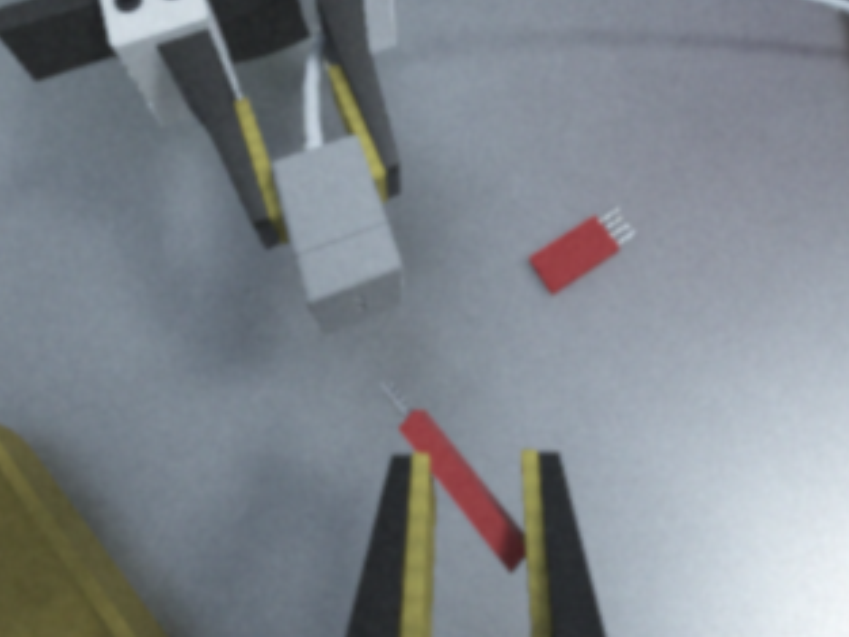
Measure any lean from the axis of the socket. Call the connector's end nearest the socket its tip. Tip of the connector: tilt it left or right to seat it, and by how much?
Right by 22°
